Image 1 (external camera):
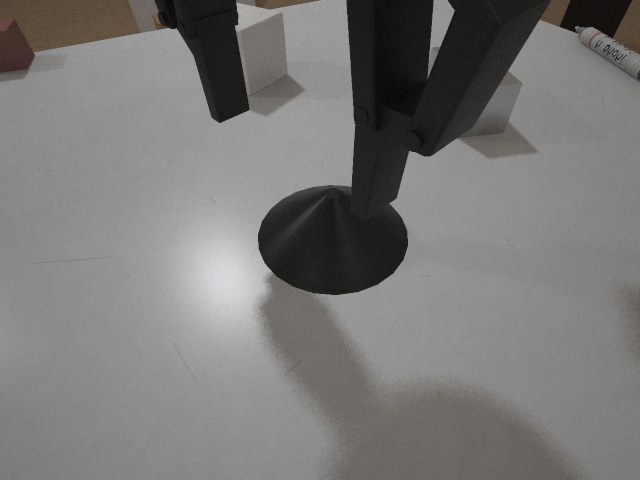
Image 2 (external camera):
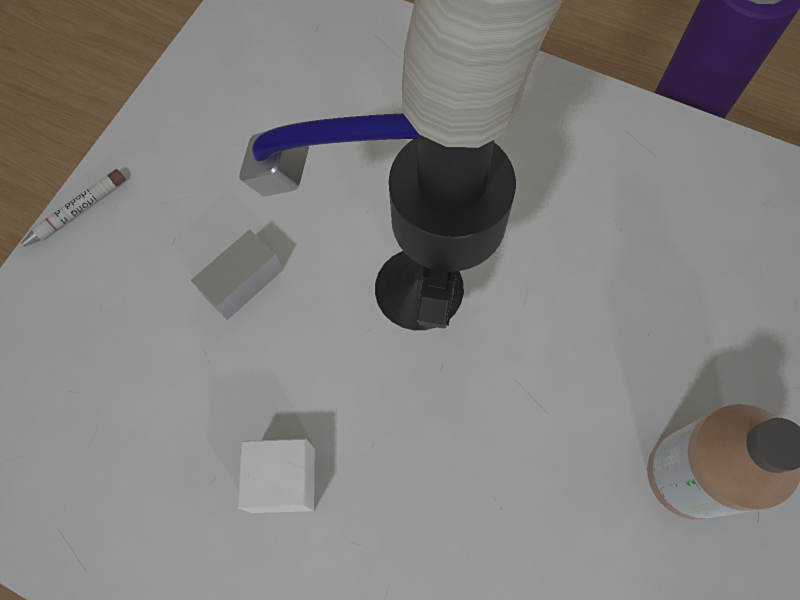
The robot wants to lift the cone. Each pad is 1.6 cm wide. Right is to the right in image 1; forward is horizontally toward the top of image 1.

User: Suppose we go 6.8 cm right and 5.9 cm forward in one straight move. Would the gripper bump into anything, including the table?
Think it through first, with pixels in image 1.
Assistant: Path of the gripper's tip: (292, 152) to (440, 79)
Height above the table: 5.8 cm to 5.8 cm
Nothing is in the way.
Answer: No.
